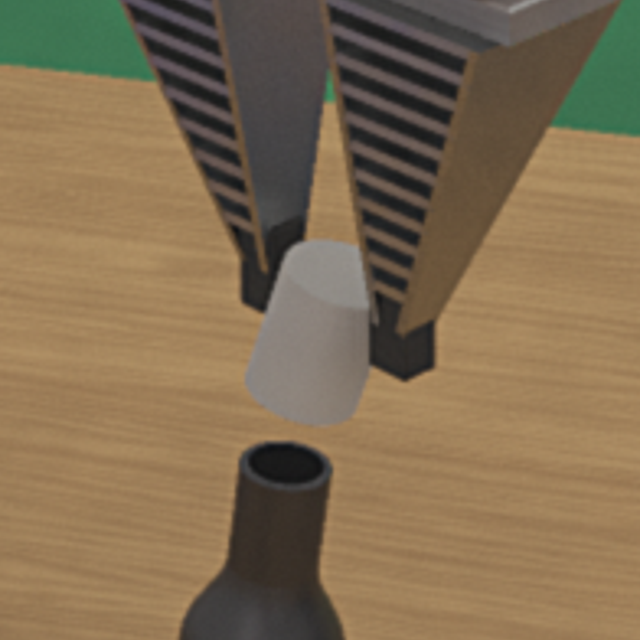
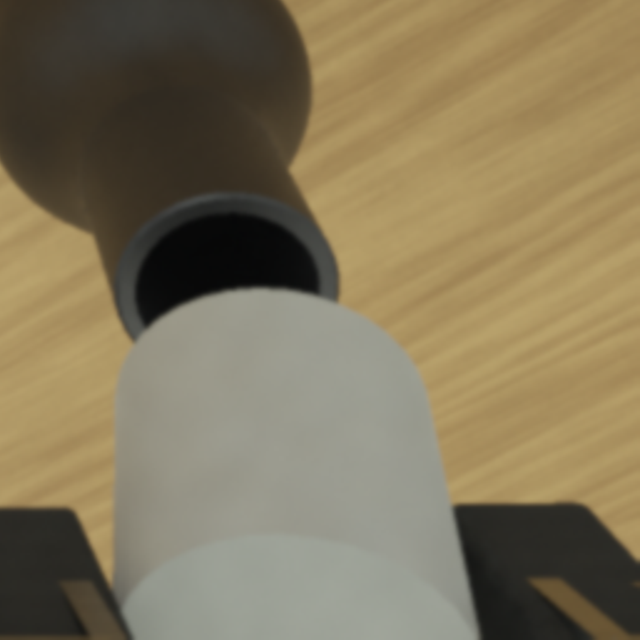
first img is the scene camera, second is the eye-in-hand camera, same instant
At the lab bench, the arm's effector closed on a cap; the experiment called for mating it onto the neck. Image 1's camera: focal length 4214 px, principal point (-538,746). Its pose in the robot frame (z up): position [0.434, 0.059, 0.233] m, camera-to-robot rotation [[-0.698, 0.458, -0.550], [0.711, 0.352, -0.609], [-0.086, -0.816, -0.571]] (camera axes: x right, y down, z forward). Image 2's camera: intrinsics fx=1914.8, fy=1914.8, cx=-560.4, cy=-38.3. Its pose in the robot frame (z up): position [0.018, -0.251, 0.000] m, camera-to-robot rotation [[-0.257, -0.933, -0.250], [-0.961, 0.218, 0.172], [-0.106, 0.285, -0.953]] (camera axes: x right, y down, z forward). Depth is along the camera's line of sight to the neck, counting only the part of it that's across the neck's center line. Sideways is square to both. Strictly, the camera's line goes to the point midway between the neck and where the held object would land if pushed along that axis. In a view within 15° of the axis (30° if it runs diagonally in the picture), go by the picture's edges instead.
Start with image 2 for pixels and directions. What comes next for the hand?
Tilt the cap's tail end 10 degrees right, pivoting on its leading end. Shift the cap 0.9 mm closer to the camera. Then push it straight on.
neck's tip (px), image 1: (286,464)
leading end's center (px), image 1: (300,391)
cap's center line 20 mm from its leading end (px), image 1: (337,288)
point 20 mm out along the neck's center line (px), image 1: (300,356)
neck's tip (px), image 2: (226,291)
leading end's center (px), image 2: (268,408)
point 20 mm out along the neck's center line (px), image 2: (296,456)
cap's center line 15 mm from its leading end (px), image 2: (283,570)
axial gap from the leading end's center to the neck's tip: 13.2 mm
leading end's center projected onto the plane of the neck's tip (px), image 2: (224,303)
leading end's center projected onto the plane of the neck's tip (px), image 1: (291,462)
